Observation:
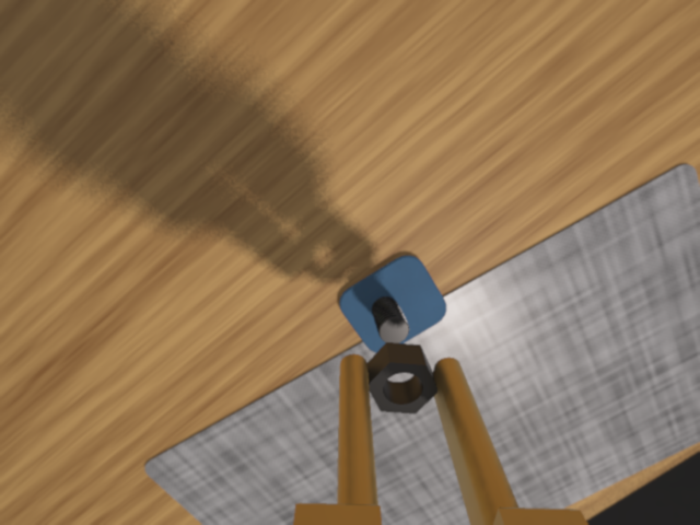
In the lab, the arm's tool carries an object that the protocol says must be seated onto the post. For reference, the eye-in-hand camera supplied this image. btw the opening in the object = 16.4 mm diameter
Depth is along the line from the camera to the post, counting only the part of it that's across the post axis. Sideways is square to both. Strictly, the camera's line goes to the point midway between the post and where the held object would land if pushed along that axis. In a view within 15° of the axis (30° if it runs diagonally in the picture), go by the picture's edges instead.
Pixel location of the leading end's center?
(398, 367)
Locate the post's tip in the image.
(394, 331)
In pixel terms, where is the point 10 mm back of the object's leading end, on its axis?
(401, 383)
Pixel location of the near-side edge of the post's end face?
(389, 319)
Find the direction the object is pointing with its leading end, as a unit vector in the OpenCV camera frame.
[-0.01, -0.41, 0.91]
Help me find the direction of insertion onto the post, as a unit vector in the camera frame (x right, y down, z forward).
[-0.10, -0.34, 0.93]
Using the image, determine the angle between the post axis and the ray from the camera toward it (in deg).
32°
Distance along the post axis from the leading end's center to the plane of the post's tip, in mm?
28 mm
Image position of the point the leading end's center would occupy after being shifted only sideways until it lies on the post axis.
(407, 363)
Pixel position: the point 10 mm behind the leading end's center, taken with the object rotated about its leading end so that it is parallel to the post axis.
(404, 381)
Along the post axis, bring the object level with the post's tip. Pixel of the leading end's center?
(386, 334)
